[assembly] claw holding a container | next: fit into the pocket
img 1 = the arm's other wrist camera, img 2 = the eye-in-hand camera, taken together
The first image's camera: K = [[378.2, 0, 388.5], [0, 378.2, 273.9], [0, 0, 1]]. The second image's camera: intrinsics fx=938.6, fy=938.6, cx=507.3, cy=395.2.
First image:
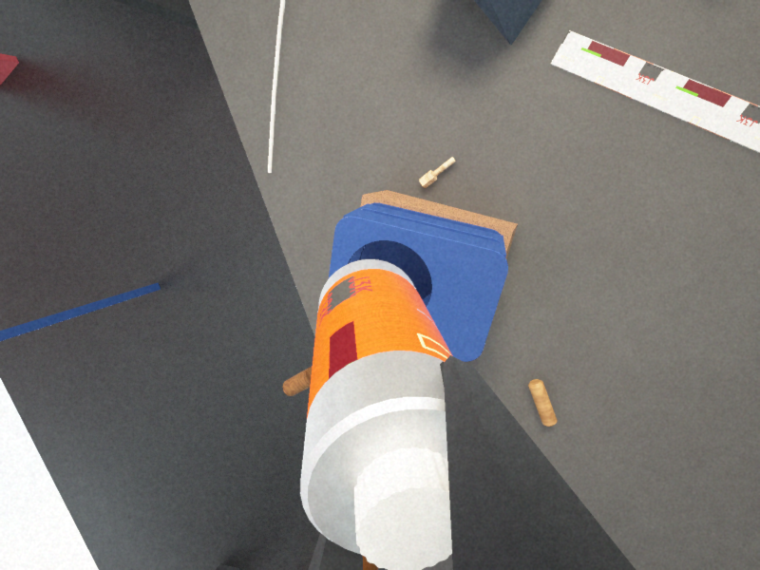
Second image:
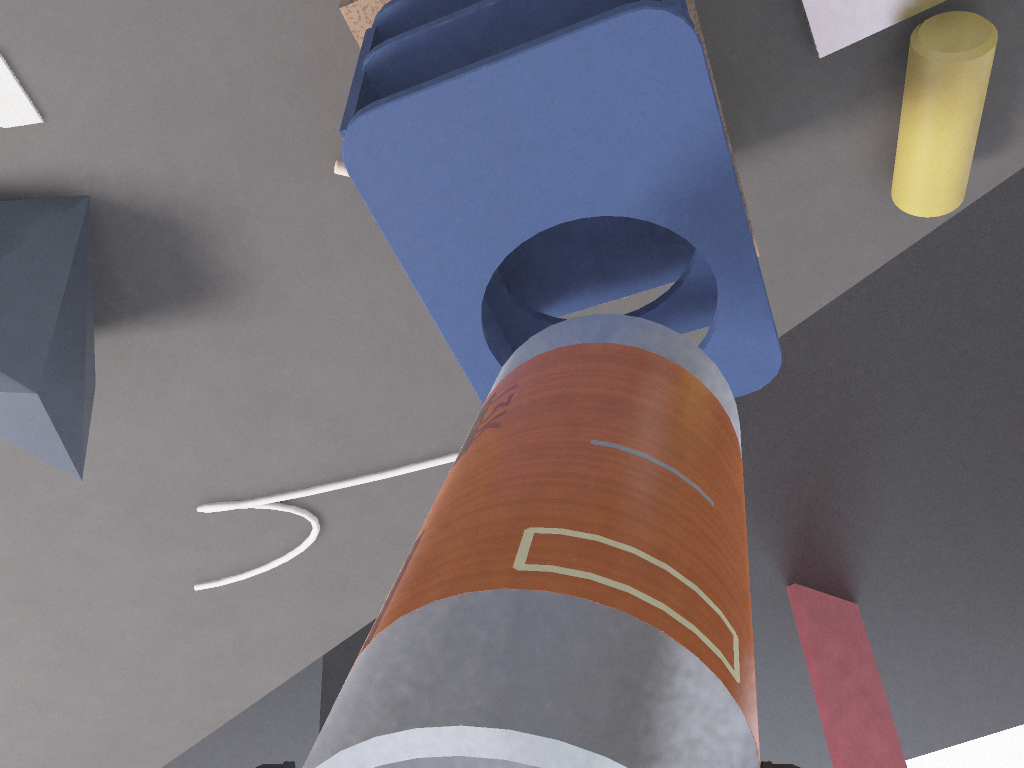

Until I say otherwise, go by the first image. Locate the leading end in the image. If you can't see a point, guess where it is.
(368, 305)

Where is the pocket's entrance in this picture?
(387, 284)

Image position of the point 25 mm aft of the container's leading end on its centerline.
(372, 324)

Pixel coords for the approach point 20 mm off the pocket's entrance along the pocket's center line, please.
(379, 295)

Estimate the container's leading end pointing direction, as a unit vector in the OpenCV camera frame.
[-0.13, -0.33, 0.93]

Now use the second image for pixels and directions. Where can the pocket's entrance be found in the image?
(599, 317)

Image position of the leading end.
(611, 428)

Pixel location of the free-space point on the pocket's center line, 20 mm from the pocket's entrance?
(605, 370)

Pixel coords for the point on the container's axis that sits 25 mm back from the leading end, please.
(599, 484)

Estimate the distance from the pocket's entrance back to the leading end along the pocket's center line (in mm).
37.8 mm

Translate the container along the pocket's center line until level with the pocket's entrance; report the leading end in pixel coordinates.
(599, 322)

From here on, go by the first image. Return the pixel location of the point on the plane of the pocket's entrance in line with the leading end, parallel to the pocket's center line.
(385, 283)

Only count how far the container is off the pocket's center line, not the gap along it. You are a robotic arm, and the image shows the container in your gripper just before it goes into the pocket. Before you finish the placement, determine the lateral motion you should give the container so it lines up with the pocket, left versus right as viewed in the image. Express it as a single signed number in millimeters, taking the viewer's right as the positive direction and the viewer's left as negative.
+1.4 mm

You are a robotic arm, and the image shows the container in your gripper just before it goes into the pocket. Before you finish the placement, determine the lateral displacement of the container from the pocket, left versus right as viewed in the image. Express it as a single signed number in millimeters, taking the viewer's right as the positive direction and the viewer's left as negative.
-1.4 mm

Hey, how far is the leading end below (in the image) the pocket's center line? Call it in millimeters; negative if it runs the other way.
-0.8

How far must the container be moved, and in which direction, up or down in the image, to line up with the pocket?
0.8 mm down

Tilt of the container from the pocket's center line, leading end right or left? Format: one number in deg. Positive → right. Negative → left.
-22

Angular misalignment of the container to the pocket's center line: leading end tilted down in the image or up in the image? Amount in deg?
0°

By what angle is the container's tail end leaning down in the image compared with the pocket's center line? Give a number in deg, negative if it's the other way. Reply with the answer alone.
0
